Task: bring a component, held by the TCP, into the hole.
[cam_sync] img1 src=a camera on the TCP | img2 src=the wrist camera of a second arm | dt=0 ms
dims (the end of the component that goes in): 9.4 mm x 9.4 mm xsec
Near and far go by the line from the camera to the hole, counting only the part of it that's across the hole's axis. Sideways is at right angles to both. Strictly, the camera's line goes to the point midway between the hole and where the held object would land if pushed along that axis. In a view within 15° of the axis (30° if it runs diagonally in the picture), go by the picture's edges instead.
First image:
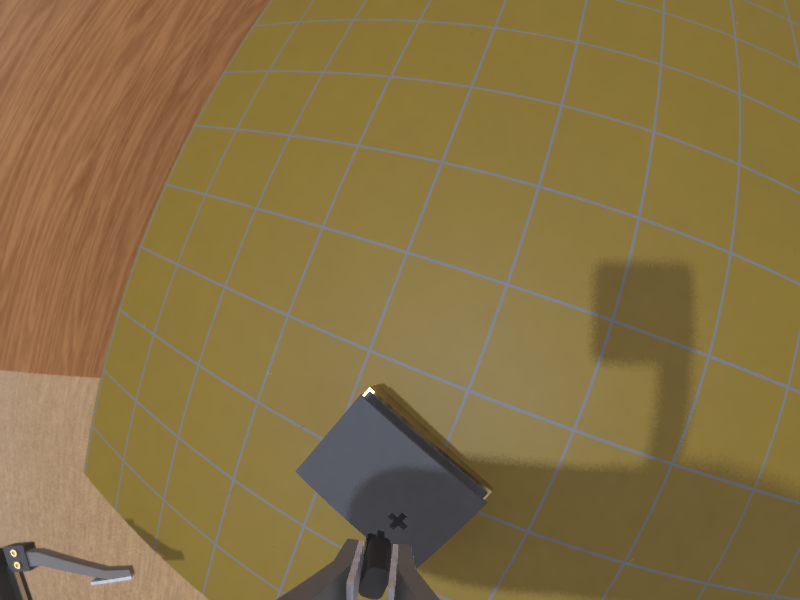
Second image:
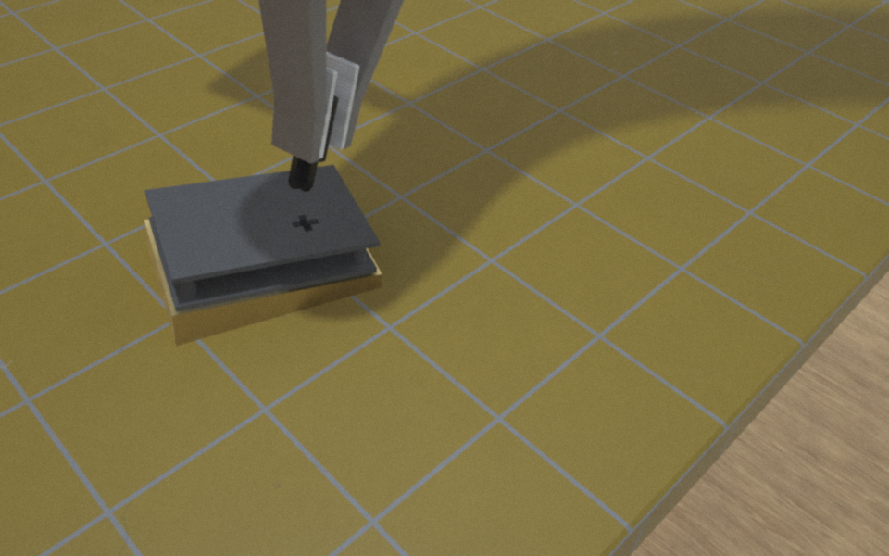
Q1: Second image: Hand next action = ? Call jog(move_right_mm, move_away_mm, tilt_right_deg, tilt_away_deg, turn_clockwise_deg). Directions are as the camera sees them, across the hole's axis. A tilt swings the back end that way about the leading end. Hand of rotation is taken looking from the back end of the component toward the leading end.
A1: jog(2.1, 3.4, -9, -11, 20)
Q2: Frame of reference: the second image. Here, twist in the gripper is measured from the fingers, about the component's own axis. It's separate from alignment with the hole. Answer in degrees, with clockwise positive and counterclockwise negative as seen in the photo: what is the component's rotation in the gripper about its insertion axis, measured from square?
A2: +15°
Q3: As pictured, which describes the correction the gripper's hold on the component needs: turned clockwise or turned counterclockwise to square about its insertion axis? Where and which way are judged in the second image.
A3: It needs to be turned counterclockwise.
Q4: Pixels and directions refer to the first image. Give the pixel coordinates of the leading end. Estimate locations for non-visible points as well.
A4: (377, 537)
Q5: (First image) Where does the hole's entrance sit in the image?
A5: (397, 521)
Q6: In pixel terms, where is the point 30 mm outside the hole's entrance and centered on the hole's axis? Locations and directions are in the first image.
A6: (379, 551)
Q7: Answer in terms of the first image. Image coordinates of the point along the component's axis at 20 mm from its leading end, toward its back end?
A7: (376, 562)
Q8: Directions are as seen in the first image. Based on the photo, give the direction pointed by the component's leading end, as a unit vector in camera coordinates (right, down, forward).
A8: [-0.02, 0.07, 1.00]
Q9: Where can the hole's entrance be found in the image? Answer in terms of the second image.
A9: (305, 222)
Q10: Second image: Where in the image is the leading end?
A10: (300, 186)
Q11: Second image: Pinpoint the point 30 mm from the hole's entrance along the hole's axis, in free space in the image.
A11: (307, 153)
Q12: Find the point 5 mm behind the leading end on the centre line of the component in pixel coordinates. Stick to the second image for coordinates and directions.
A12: (302, 173)
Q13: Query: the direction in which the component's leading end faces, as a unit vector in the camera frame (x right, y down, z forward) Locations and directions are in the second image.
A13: [-0.27, 0.84, 0.47]
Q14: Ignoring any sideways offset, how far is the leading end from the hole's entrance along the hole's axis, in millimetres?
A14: 18 mm
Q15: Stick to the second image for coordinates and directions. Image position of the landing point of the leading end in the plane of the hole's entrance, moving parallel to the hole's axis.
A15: (299, 228)
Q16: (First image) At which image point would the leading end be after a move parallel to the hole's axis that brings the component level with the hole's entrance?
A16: (389, 520)
